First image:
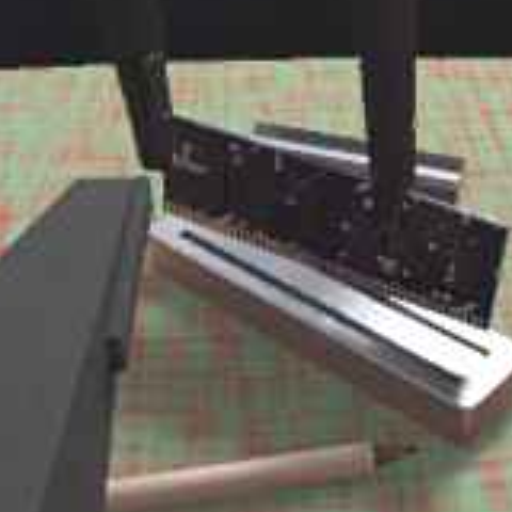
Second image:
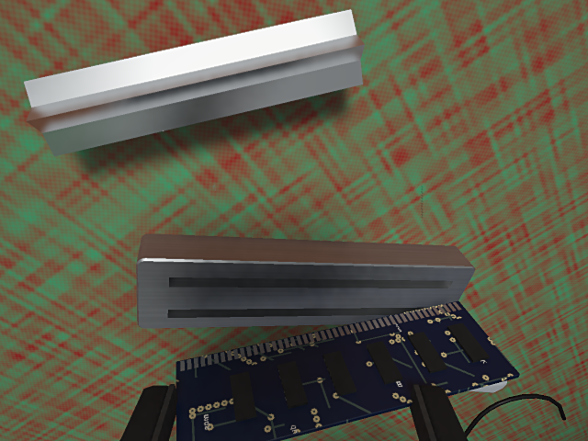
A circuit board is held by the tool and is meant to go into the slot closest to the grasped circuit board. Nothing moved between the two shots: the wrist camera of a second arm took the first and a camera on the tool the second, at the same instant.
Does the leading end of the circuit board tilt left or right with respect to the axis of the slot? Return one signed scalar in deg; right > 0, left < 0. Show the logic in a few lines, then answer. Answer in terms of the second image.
Leading end at (327,330)
30 mm back along its center line: (362,415)
If it were straight, that would be at (357,418)
The difference has a component of 6.0 px right
At about 3.77 px/mm, that's 6.0 / 3.77 = 1.6 mm
Its back end leans asin(1.6 / 30) = 3° that way, so its leading end points left
Answer: -3
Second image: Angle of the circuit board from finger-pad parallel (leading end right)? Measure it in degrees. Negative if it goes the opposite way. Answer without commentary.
-14
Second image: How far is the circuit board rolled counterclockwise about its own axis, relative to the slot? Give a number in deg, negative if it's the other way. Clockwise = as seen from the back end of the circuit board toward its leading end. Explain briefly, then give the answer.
Across its leading end, its midline runs from (184,361) to (451,303)
Matched to the slot, that would run from (182,339) to (444,323)
So it's rolled about 12° counterclockwise
Answer: +12
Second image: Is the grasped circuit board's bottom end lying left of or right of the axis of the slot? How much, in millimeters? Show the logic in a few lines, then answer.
Leading end at (327,330), slot at (315,312)
Gap along the axis ≈ 9.8 mm
Pushed straight in, it lands at (319,308)
Its miss has a component of 5.3 px right
Scale that way ≈ 2.88 px/mm
Offset = 5.3 / 2.88 = 1.8 mm
Answer: Right, 1.8 mm
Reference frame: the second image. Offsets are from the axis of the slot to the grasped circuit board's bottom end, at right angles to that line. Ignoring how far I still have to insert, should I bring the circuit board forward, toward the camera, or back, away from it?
I should bring it back.
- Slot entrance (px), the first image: (307,299)
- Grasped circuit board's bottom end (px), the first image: (315,267)
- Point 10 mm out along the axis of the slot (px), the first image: (307,268)
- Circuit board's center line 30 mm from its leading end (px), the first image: (323,165)
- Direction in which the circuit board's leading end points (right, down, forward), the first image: [-0.06, 0.82, 0.56]
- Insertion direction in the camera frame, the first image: [0.00, 0.83, 0.56]
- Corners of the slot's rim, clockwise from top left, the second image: (169,309), (438,307), (434,314), (169,318)
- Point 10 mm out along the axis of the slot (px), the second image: (322,334)
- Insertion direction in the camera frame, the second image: [-0.20, -0.55, 0.81]
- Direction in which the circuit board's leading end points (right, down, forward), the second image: [-0.25, -0.53, 0.81]
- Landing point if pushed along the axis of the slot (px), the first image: (315,298)
